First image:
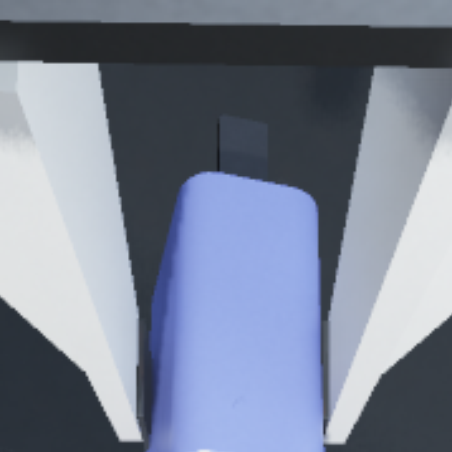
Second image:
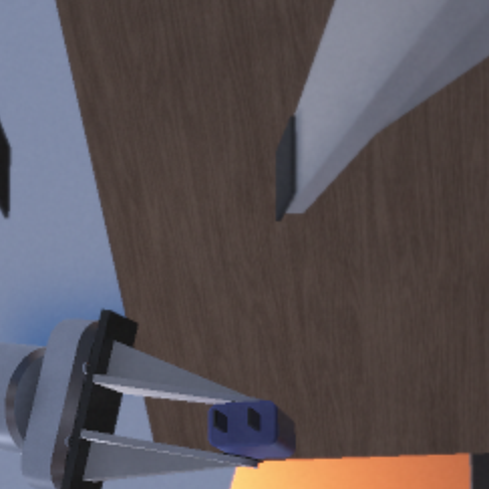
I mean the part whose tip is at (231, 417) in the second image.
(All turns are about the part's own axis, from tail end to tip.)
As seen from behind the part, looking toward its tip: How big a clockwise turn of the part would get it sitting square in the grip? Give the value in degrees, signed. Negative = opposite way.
-13
